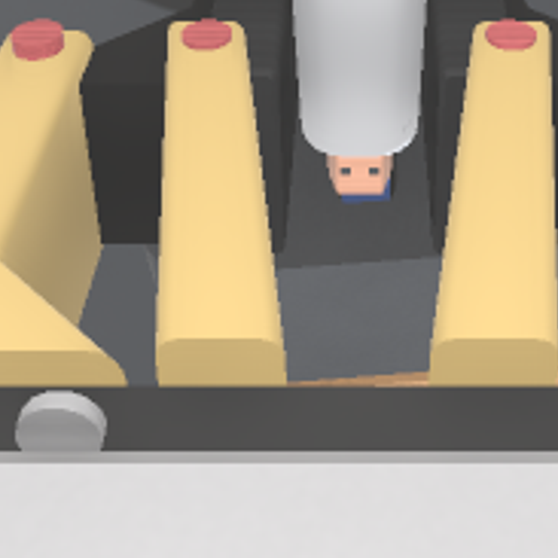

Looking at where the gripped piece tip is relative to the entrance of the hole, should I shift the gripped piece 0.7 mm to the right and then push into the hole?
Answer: Not yet. Swing the gripped piece's tail end 3° further from the camera, pivoting on its leading end. Roll it 4° anticlockwise, as seen from its tail end. Then make that move, and push it straight in.
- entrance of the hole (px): [365, 175]
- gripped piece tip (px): [359, 170]
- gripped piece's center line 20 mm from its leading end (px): [359, 79]
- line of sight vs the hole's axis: 34°
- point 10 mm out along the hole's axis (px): [363, 129]
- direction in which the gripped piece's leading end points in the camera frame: [0.00, 0.64, 0.77]
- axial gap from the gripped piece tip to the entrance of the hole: 1.3 mm
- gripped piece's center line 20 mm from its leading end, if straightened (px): [356, 73]
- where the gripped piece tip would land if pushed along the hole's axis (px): [360, 175]
